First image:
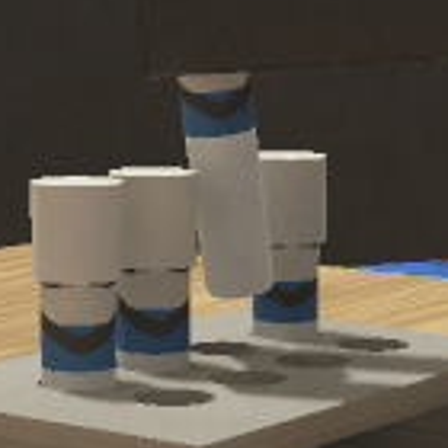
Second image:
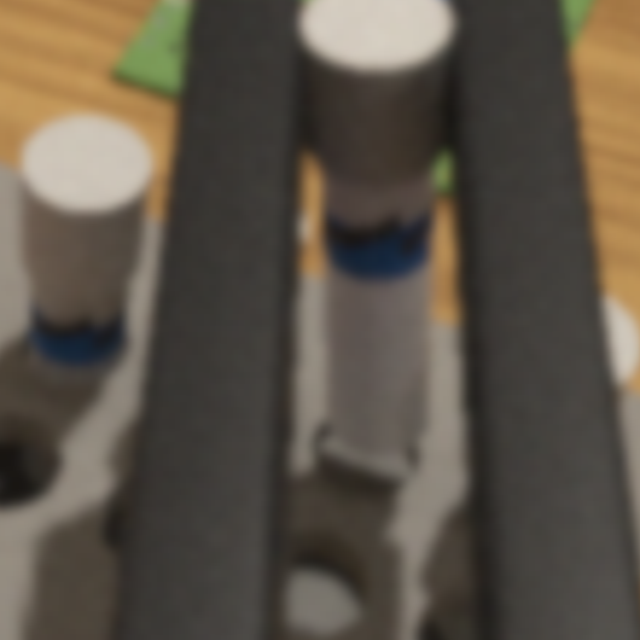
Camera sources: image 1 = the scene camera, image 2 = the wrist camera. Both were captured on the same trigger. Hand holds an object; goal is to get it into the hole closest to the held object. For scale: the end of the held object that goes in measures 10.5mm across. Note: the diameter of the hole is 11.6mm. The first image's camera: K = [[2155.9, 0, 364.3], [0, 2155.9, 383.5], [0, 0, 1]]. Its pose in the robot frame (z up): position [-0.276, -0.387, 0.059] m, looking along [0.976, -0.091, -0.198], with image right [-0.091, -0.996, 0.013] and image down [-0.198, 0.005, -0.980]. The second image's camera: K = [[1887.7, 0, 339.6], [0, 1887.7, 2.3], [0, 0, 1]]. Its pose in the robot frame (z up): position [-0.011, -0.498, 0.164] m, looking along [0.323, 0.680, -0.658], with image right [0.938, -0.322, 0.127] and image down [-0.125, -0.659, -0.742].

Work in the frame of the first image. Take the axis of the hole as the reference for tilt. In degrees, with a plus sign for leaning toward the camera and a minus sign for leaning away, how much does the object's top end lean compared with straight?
+6°

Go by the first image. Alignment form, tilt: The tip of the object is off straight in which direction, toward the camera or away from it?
The tip is off straight by 6° away from the camera.

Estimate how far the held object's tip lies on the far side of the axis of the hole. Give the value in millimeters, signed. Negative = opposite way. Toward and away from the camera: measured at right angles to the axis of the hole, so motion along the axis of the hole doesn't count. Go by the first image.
-0.9

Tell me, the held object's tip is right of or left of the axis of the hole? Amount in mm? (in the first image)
Right, 2.8 mm

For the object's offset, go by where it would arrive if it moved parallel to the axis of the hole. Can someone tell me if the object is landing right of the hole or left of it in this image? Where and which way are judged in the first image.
It's landing right of it.

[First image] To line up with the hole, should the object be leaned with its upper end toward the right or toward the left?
Its upper end should be leaned toward the right.
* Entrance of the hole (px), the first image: (222, 348)
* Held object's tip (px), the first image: (240, 289)
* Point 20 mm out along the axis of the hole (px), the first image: (222, 218)
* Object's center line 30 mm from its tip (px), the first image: (215, 95)
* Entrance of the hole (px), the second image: (366, 450)
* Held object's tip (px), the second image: (378, 421)
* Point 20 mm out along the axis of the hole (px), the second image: (394, 331)
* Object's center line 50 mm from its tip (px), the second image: (376, 27)
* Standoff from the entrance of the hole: 9.2 mm
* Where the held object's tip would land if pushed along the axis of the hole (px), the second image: (366, 473)
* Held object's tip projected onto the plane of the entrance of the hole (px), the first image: (240, 349)

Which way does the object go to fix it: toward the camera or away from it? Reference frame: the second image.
Away from the camera, 2.9 mm.
